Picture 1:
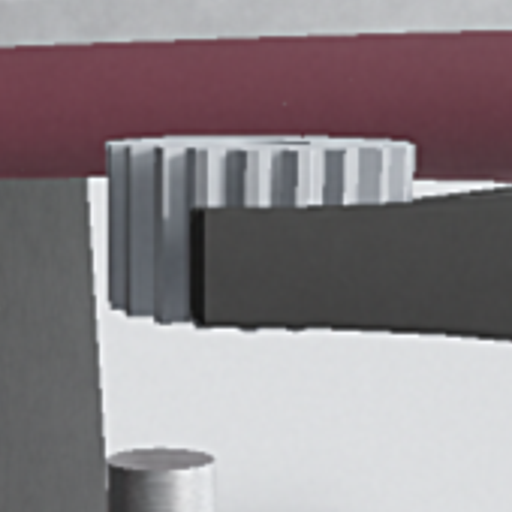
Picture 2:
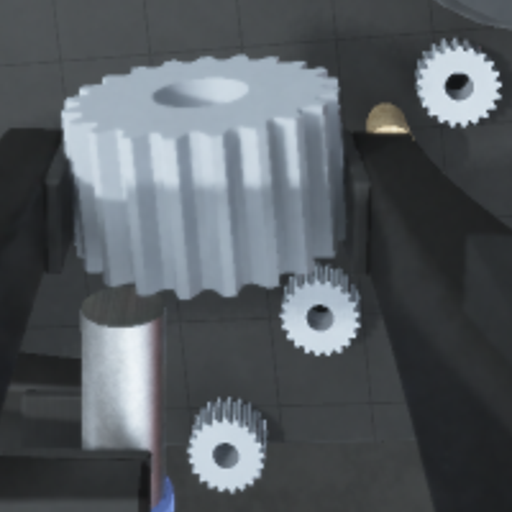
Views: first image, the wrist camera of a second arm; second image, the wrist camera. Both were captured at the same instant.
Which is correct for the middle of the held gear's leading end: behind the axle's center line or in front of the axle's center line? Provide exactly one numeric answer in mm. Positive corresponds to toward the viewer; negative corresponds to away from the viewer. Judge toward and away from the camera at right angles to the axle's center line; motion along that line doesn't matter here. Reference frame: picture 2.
10

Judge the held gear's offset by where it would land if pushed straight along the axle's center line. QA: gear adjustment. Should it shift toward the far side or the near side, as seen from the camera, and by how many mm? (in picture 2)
Far side, 10 mm

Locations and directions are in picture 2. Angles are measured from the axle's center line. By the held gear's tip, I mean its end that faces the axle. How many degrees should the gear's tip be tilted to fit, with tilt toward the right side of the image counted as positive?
-5°

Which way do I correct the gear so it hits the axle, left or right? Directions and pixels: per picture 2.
left

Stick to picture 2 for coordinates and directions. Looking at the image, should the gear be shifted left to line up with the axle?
Yes
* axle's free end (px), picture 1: [160, 458]
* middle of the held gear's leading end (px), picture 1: [255, 303]
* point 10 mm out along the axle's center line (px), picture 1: [160, 348]
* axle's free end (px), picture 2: [123, 306]
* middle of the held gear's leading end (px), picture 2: [212, 232]
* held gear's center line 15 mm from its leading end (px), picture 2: [200, 95]
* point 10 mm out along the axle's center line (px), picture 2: [123, 224]
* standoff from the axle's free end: 13 mm
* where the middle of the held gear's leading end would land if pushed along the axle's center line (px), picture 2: [211, 349]
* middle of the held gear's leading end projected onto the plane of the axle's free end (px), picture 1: [254, 437]
